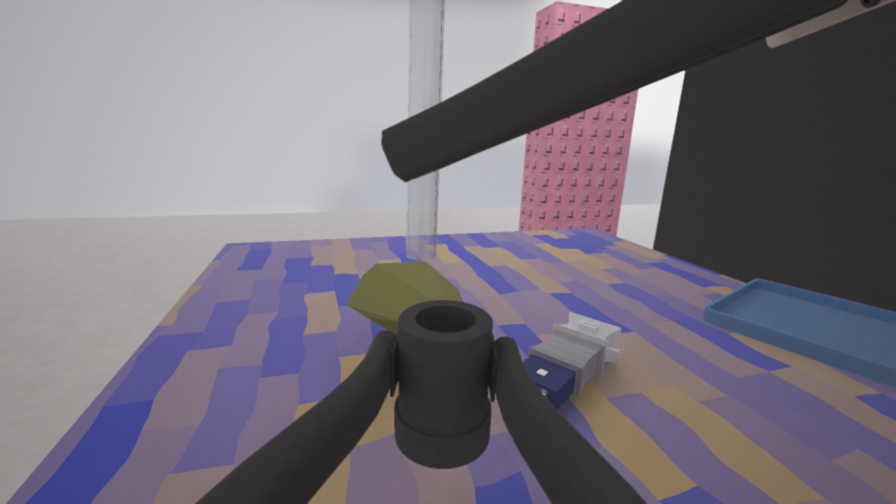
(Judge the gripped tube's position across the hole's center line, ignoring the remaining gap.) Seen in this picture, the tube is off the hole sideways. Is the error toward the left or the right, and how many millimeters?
Toward the left, 8.0 mm
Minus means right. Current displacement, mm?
8.0 mm
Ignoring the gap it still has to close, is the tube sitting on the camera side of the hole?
No
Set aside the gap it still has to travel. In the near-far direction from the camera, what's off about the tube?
It's too far from the camera.
